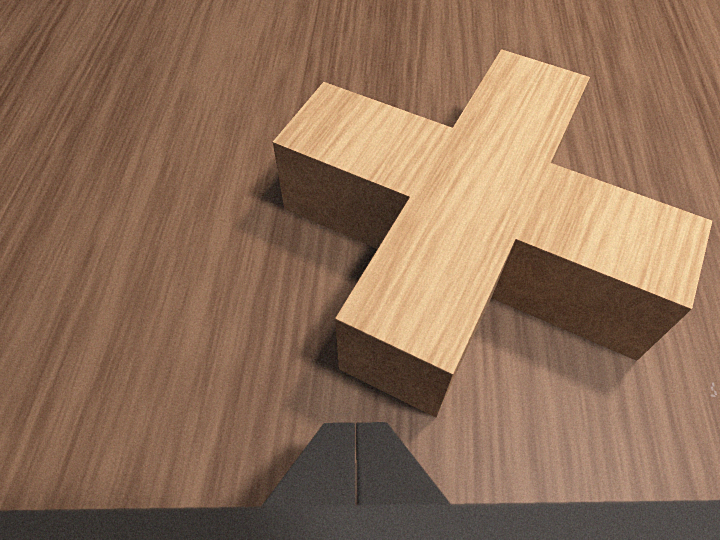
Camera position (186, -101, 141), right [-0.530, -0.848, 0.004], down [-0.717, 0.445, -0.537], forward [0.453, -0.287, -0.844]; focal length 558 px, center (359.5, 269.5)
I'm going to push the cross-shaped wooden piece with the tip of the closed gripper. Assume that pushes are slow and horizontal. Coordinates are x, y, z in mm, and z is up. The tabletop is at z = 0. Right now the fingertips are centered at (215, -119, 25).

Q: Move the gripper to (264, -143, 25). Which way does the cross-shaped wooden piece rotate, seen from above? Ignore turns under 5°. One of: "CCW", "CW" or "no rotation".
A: CW

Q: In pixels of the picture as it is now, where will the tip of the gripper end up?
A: (334, 222)

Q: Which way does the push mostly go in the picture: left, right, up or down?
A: up

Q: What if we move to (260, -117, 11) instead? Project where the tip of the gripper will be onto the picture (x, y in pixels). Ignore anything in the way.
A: (257, 304)

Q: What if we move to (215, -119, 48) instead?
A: (355, 390)

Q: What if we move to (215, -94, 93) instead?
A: (121, 355)

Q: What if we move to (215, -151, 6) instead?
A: (461, 385)

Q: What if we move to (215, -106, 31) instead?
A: (297, 456)
